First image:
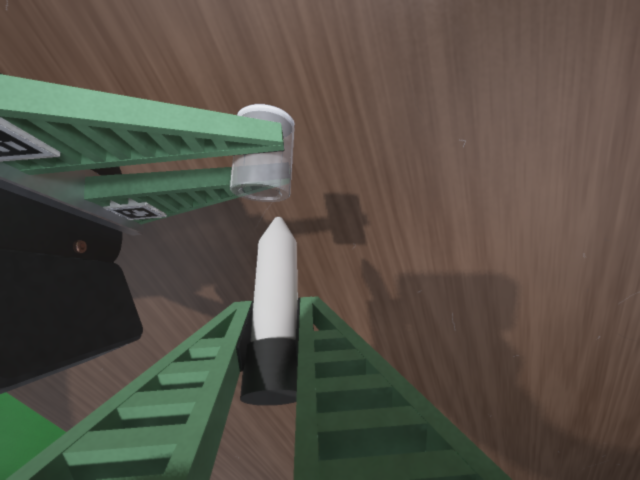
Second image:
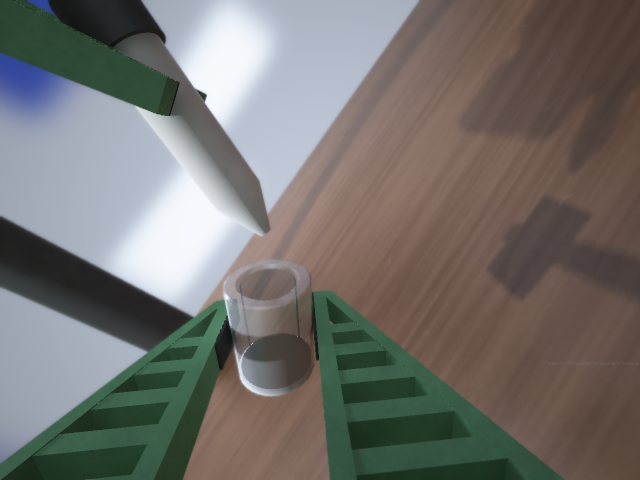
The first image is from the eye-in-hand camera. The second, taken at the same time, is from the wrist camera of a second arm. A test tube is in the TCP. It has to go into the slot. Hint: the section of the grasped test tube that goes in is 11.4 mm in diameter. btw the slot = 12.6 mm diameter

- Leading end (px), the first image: (278, 220)
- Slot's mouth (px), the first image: (260, 193)
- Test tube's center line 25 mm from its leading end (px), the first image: (276, 286)
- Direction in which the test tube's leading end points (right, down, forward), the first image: [-0.07, -0.76, 0.64]
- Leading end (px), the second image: (265, 232)
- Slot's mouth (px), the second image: (267, 280)
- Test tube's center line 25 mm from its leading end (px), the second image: (193, 135)
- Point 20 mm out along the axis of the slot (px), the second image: (257, 193)
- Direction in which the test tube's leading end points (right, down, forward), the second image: [0.53, 0.79, 0.32]
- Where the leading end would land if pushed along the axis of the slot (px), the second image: (269, 265)
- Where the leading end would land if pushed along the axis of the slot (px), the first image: (280, 194)
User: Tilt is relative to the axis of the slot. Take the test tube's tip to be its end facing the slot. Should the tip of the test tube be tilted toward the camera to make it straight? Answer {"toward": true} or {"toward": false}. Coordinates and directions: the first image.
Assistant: {"toward": true}
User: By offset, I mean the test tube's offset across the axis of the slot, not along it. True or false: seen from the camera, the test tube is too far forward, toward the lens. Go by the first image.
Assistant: True
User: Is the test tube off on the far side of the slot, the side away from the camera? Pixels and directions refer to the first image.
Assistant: No
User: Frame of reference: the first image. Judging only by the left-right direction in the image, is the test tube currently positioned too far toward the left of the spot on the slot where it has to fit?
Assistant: No
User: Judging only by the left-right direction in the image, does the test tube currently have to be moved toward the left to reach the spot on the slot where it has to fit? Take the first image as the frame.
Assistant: Yes
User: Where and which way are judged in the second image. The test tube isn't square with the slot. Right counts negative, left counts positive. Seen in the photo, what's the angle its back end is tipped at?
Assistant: 29°
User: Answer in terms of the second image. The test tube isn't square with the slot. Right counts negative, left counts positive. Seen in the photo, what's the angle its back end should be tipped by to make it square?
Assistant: -29°
